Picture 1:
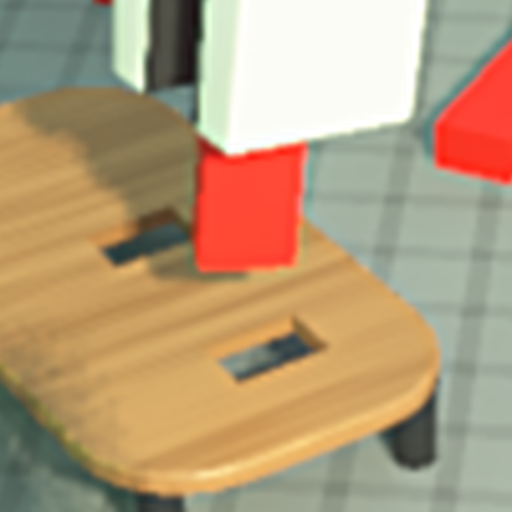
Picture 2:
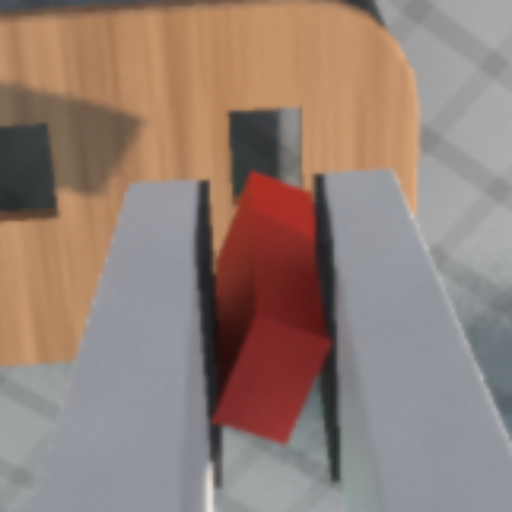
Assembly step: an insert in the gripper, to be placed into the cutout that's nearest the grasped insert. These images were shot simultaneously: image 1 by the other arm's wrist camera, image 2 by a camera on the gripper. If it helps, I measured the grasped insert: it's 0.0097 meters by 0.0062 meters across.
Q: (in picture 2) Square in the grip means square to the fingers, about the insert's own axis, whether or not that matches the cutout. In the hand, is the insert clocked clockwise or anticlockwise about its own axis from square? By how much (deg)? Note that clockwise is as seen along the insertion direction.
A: 23 deg clockwise

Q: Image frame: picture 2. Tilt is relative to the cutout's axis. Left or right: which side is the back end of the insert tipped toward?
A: Left

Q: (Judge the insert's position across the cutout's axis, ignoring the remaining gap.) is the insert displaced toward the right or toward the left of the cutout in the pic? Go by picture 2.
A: toward the left

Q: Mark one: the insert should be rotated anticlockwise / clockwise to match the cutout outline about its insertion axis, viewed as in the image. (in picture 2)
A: anticlockwise

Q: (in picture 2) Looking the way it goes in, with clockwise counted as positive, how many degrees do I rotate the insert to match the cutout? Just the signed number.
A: -23

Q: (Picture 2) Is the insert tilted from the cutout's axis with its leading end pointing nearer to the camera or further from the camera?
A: Further

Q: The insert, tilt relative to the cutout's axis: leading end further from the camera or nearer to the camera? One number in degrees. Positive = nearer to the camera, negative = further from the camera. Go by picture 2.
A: -9

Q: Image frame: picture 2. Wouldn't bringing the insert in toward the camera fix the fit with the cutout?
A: Yes
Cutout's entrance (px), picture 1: (266, 348)
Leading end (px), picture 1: (242, 254)
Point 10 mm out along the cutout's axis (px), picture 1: (262, 267)
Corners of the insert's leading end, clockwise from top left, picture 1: (191, 241), (285, 240), (294, 267), (198, 268)
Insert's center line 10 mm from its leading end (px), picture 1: (249, 163)
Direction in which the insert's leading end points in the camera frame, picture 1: [-0.04, 0.86, 0.51]
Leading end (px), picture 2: (263, 225)
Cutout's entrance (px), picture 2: (266, 157)
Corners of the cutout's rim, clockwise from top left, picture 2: (227, 111), (301, 106), (303, 201), (232, 206)
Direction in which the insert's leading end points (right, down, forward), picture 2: [0.00, -0.42, 0.91]
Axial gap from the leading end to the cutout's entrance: 11.5 mm
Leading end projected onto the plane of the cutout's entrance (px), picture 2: (254, 171)
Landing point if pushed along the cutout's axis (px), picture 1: (246, 347)

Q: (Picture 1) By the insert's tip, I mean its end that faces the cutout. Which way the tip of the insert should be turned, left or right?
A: It should be turned to the right.

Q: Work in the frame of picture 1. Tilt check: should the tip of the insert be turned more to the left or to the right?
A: right

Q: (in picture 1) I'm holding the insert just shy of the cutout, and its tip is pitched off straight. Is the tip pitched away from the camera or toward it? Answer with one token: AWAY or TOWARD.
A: TOWARD

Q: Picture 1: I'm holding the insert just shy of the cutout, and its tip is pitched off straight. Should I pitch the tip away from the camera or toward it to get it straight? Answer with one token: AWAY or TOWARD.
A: AWAY
